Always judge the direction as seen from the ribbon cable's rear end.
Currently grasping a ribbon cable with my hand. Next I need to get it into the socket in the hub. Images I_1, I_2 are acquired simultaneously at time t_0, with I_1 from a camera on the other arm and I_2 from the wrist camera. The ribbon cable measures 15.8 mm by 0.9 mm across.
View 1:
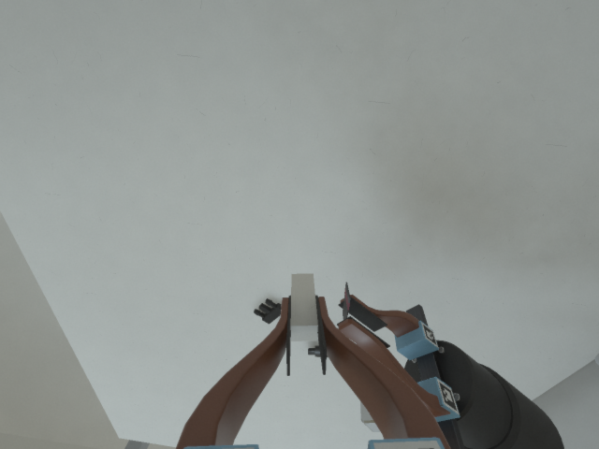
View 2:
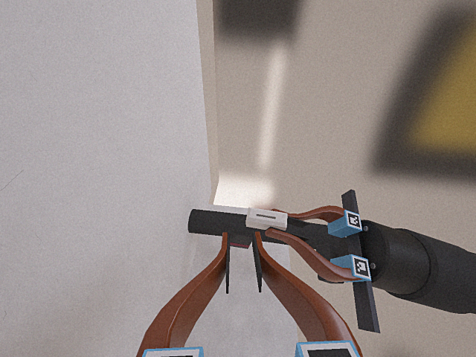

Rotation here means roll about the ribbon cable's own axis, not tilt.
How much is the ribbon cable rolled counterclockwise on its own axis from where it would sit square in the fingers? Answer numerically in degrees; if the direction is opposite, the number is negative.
-9
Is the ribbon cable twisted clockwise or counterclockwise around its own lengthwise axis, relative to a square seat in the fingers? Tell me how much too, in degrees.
clockwise, 9°
